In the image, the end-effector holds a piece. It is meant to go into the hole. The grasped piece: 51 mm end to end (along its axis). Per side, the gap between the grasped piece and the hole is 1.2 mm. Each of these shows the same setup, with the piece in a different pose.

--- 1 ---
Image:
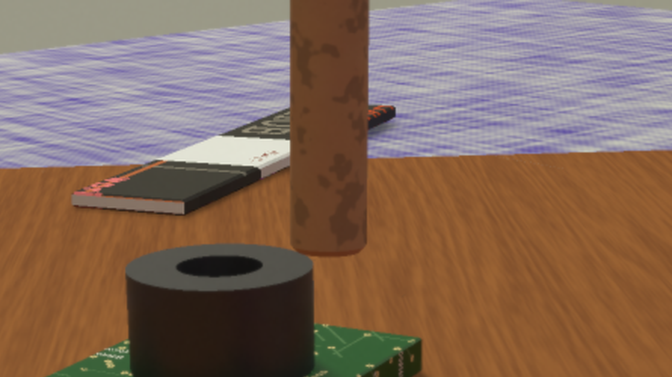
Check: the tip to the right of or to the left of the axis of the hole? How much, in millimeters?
14.5 mm right

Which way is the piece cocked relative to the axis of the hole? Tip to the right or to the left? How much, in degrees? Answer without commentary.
1.2° left

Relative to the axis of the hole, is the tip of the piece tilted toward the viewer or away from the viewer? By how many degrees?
2.8° toward
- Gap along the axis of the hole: 6.5 mm

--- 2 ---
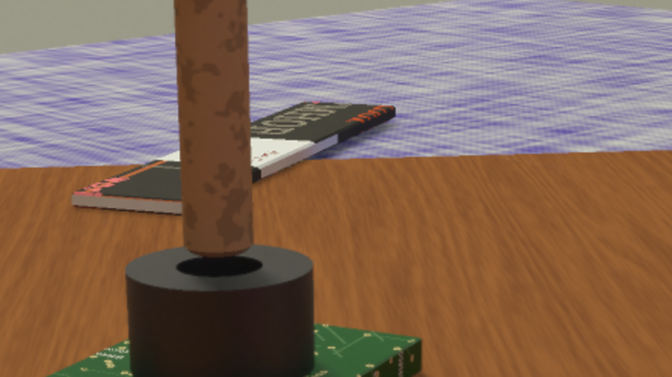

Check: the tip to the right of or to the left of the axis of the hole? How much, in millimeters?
0.0 mm

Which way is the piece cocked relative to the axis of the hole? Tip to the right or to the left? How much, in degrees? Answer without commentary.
0.0°

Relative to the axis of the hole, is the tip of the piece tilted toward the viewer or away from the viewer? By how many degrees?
0.0°
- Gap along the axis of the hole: 2.3 mm

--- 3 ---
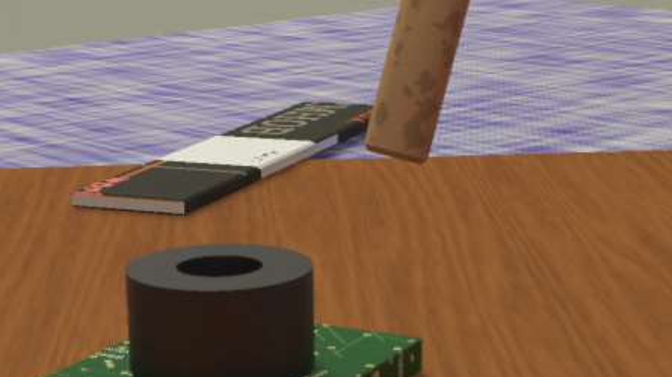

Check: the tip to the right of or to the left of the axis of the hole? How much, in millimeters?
25.2 mm right

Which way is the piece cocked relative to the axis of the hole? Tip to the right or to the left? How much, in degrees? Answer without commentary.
15.5° left

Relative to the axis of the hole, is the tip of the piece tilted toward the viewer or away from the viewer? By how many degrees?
10.0° toward
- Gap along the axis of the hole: 10.8 mm

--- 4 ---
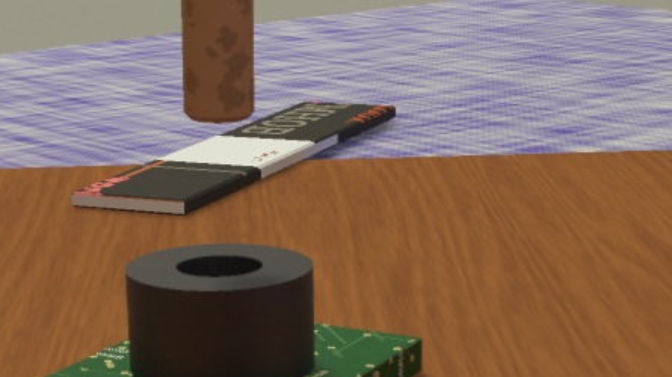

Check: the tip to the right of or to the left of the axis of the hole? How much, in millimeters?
0.6 mm right

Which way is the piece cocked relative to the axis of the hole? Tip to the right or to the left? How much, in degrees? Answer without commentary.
1.1° left

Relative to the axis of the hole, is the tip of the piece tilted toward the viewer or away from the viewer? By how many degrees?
1.6° away
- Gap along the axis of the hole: 20.0 mm

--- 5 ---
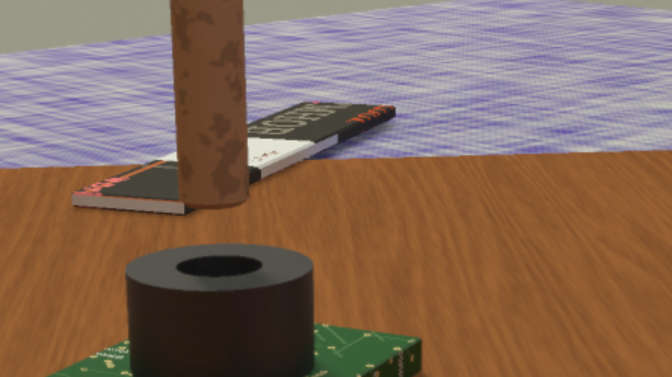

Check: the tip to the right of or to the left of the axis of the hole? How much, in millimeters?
0.4 mm left

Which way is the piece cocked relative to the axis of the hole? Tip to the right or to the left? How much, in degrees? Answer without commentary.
0.3° right

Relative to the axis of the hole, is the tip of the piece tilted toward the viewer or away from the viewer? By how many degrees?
0.4° toward
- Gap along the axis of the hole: 8.8 mm

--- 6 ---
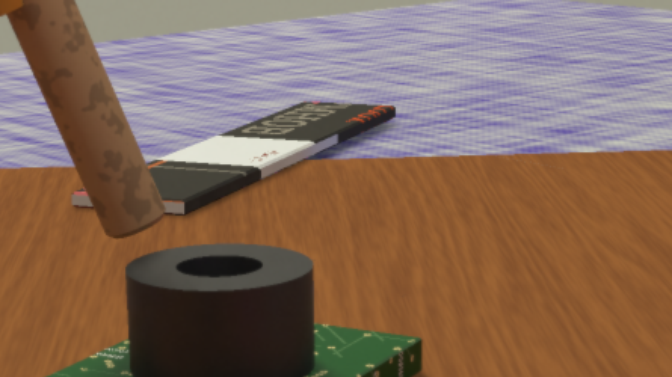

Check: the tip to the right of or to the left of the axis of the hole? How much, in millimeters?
11.4 mm left

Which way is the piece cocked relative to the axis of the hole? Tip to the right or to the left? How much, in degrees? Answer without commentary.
20.7° right

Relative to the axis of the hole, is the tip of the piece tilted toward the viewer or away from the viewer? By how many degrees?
1.3° away
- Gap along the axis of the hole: 1.6 mm

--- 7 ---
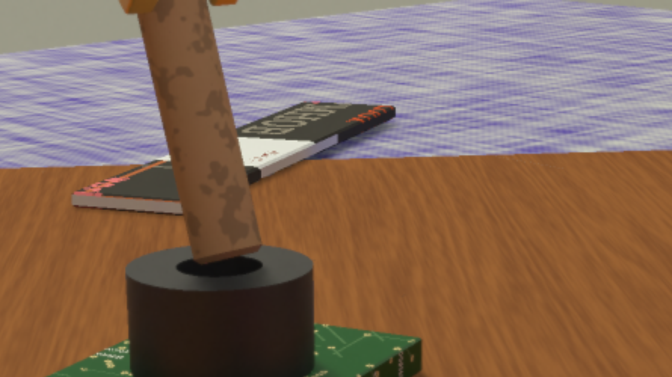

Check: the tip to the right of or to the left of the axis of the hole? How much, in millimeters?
1.4 mm right

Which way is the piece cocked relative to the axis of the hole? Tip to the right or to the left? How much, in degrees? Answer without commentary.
11.1° right

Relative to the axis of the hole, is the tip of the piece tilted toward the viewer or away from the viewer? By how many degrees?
14.9° toward
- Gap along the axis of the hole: 1.4 mm

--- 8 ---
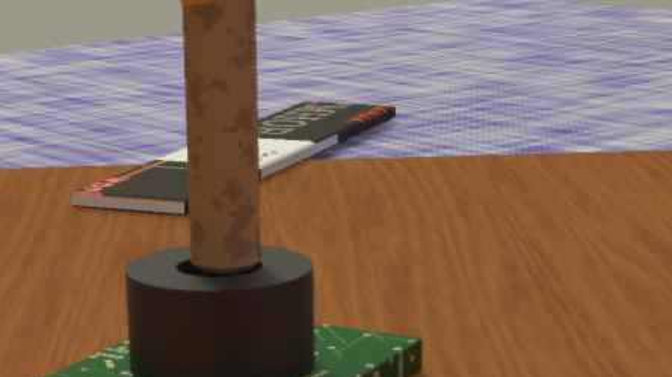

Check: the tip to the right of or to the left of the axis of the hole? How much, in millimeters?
0.9 mm right

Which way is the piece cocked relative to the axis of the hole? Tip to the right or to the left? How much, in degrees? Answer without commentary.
0.3° left

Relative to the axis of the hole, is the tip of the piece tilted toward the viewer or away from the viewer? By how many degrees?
0.3° toward
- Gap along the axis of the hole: 0.2 mm
